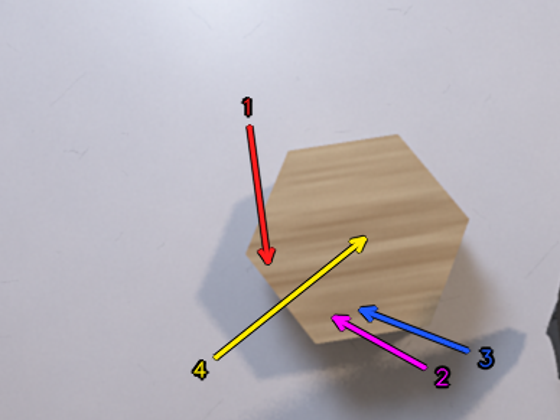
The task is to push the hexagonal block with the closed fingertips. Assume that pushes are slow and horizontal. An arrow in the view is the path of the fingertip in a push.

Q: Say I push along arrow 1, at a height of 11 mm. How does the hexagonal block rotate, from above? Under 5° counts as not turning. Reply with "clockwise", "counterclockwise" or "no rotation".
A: counterclockwise
